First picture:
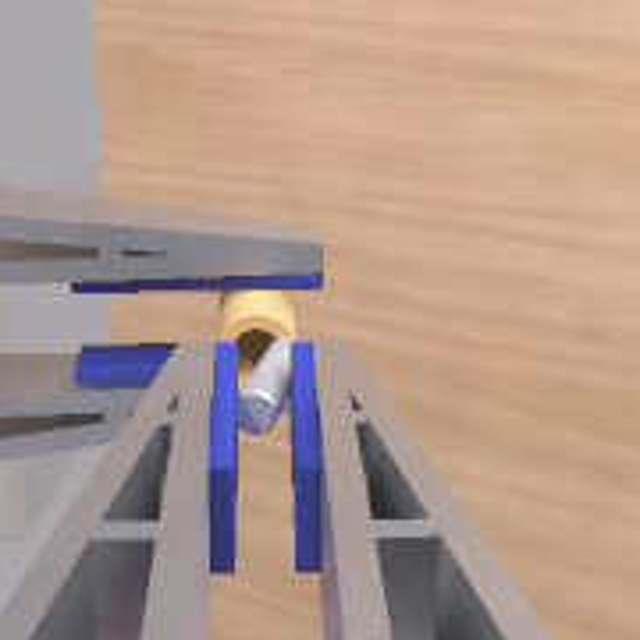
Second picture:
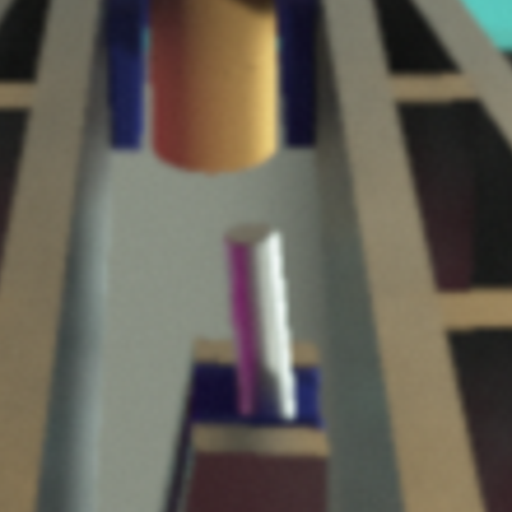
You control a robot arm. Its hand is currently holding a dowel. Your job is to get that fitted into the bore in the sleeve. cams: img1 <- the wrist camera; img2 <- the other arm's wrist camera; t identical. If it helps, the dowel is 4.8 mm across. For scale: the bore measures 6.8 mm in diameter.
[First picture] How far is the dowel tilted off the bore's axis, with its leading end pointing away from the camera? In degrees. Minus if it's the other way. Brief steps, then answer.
Leading end at [287, 355]
30 mm back along its center line: [254, 412]
If it were straight, that would be at [292, 434]
The difference has a component of 22.5 px closer to the camera
At about 8.9 px/mm, that's 22.5 / 8.9 = 2.5 mm
Its rear end leans asin(2.5 / 30) = 5° that way, so its leading end points farther from the camera
=> 5
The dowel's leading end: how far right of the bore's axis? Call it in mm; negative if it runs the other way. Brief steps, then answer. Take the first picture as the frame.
Leading end at [287, 355], bore at [256, 354]
Gap along the axis ≈ 10.9 mm
Pushed straight in, it lands at [286, 331]
Its miss has a component of 30.6 px right
Scale that way ≈ 7.76 px/mm
Offset = 30.6 / 7.76 = 3.9 mm
=> 3.9
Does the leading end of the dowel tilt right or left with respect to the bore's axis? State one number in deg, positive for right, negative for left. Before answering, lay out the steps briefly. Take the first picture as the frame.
Leading end at [287, 355]
30 mm back along its center line: [254, 412]
If it were straight, that would be at [292, 434]
The difference has a component of 36.6 px left
At about 9.45 px/mm, that's 36.6 / 9.45 = 3.9 mm
Its rear end leans asin(3.9 / 30) = 7° that way, so its leading end points right
=> 7
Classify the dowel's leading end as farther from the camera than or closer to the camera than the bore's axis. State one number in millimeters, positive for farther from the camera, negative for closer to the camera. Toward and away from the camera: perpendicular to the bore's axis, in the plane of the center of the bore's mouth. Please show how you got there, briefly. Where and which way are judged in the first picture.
The first picture: leading end at [287, 355], bore at [256, 354]
The second picture: leading end at [248, 232], bore at [213, 144]
Let g be the gap along the axis, d the offset away from the first picture's camera, and s the offset to the right in the first picture
s ≈ 3.9 mm
In the first picture it looks 0.1 mm out along the axis: 0.28 g + 0.96 d - 0.03 s = 0.1
In the second picture it looks 7.9 mm out along the axis: 0.89 g - 0.01 d - 0.46 s = 7.9
Solving: g = 10.9 mm, d = -2.9 mm
=> -2.9
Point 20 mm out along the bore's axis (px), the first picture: [255, 401]
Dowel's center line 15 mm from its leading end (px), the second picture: [263, 380]
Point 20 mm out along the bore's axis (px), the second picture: [216, 340]
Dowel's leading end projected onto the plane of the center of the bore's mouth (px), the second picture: [247, 124]
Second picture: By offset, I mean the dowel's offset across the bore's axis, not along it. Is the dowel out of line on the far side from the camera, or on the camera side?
On the far side from the camera, 3.9 mm.
